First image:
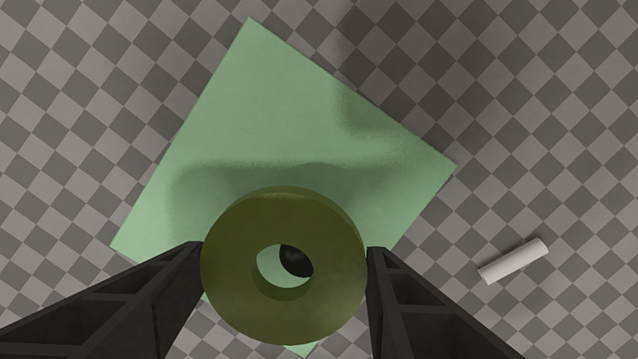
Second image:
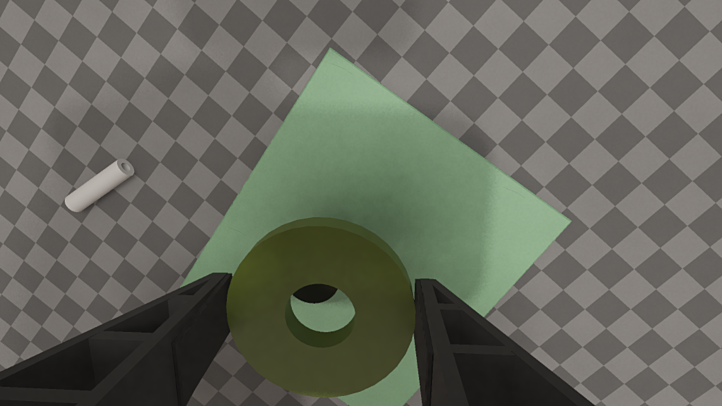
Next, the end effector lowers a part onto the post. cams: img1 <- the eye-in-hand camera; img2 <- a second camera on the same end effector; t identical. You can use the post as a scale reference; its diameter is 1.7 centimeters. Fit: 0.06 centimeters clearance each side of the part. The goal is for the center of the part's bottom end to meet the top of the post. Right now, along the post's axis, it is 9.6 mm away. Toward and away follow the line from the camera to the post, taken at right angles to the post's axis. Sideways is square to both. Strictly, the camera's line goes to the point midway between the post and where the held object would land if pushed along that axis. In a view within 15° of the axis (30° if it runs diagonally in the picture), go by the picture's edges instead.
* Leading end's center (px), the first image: (286,261)
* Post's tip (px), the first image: (304,254)
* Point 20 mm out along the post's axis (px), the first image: (303,286)
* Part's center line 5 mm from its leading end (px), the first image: (283,269)
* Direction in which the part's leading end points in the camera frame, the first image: [0.06, -0.25, 0.97]
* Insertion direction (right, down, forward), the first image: [-0.01, -0.25, 0.97]
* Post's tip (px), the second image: (311,277)
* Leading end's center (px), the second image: (323,302)
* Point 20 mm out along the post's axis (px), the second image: (293,311)
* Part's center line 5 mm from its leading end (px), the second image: (321,311)
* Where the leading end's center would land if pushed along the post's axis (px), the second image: (330,286)
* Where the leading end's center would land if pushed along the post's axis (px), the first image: (287,247)
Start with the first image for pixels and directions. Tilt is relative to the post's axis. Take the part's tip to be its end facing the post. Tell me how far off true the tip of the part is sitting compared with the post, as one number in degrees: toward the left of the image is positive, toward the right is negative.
-4°
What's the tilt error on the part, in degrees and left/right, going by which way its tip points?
4° right
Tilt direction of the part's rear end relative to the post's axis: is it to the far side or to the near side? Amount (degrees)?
0°
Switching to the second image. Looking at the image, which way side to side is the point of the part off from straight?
Left
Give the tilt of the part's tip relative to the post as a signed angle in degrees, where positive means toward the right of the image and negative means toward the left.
-4°
